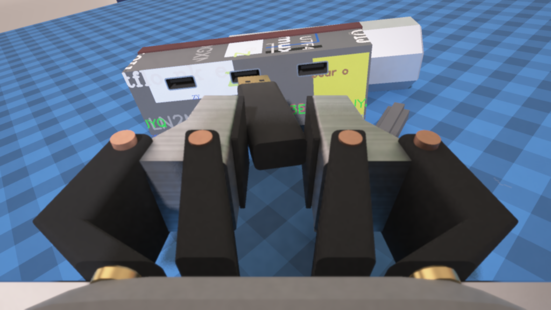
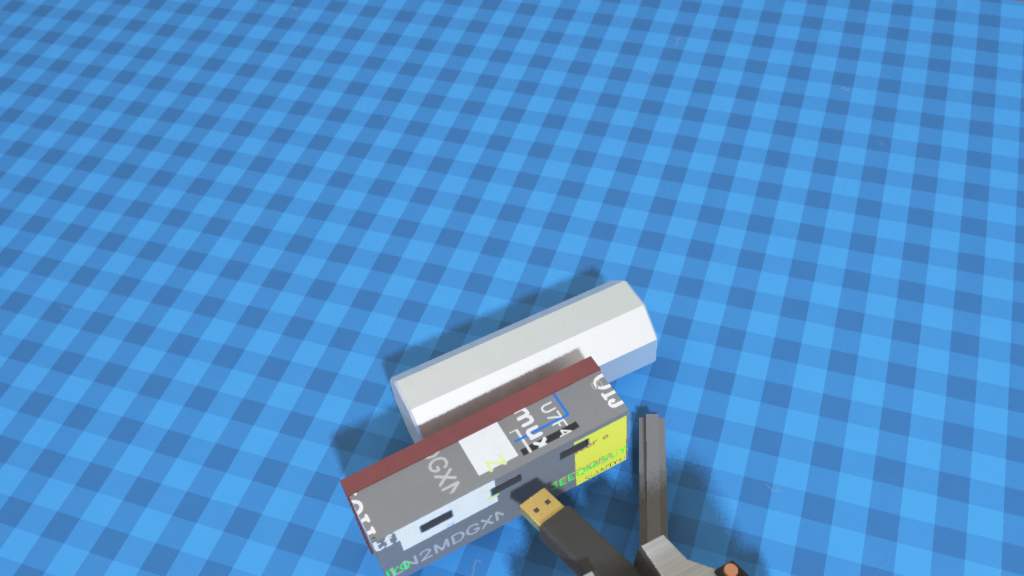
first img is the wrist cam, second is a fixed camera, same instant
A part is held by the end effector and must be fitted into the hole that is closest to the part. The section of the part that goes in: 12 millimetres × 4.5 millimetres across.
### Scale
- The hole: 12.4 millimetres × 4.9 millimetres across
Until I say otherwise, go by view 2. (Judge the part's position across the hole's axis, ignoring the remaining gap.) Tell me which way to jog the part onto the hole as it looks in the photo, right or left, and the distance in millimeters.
Left, 5 millimeters

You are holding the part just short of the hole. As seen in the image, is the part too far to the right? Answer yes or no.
Yes

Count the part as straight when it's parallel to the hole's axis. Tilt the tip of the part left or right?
Right

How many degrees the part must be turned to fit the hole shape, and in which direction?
6° counterclockwise

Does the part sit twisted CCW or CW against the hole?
It sits twisted 6° CW.

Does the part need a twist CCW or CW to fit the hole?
It needs a 6° twist CCW.

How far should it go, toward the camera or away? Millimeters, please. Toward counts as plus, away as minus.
-2 mm
